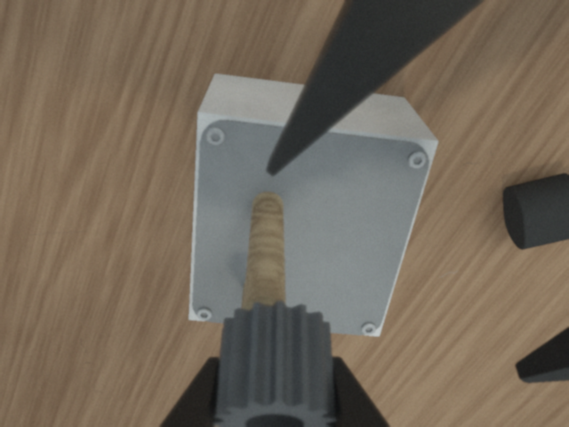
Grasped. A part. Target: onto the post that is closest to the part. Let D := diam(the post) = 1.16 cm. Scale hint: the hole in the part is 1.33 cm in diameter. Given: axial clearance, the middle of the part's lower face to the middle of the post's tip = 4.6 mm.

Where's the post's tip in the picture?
[264, 316]
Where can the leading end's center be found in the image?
[276, 329]
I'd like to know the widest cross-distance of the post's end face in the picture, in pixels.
33 px
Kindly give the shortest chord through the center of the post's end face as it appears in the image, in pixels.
25 px
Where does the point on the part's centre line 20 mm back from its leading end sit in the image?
[275, 408]
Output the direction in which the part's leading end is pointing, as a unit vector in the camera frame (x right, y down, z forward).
[0.00, -0.75, 0.66]
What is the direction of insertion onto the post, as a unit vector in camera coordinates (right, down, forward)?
[-0.01, -0.50, 0.87]
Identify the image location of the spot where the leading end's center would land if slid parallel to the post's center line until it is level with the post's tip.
[276, 317]
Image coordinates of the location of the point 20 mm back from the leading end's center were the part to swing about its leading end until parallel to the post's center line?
[276, 393]
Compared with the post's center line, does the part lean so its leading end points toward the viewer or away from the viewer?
Toward
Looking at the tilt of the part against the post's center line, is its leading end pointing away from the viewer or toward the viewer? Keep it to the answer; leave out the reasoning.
Toward
